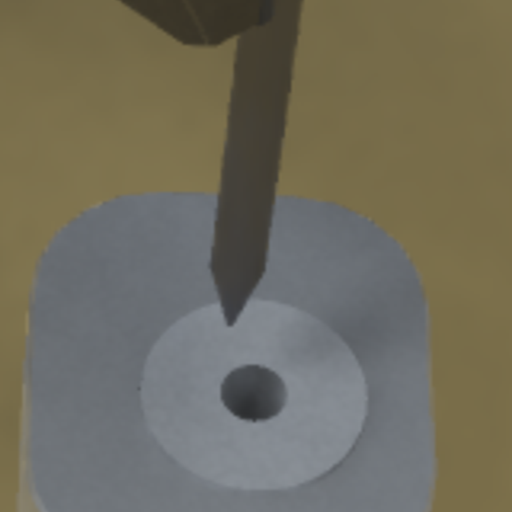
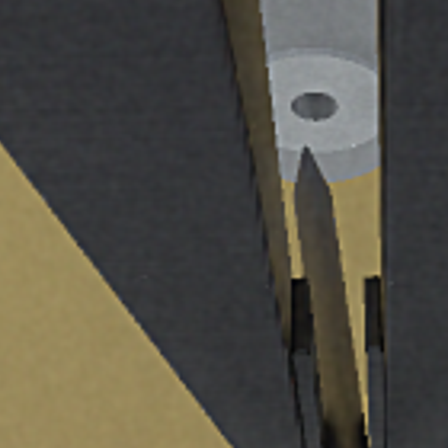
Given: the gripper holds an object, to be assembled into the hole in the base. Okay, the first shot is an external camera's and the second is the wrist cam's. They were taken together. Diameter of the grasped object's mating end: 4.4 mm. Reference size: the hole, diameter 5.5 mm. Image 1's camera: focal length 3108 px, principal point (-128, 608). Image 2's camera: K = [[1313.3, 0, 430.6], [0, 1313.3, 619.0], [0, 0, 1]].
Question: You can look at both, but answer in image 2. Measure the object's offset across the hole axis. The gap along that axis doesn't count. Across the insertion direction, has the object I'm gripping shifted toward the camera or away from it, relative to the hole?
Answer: It has shifted toward the camera.

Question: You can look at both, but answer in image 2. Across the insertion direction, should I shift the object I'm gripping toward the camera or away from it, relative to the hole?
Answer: I should shift it away from the camera.

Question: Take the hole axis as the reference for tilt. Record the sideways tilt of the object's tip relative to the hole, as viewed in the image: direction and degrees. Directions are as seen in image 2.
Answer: Left, 5°

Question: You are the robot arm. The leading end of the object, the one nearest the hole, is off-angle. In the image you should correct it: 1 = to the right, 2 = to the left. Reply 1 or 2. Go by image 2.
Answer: 1

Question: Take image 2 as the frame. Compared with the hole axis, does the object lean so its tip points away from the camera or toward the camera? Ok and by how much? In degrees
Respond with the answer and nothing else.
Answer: Away, 8°

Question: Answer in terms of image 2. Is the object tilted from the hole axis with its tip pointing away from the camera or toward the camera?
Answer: Away
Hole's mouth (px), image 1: (253, 393)
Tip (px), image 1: (230, 323)
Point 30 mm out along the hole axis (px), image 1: (294, 174)
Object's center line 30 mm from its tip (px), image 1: (267, 38)
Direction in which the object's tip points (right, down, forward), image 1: [0.00, 0.62, 0.78]
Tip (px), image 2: (305, 147)
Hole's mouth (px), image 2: (314, 106)
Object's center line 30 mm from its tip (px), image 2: (337, 374)
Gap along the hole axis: 7.3 mm
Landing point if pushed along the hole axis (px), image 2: (304, 90)
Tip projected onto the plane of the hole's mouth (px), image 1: (221, 372)
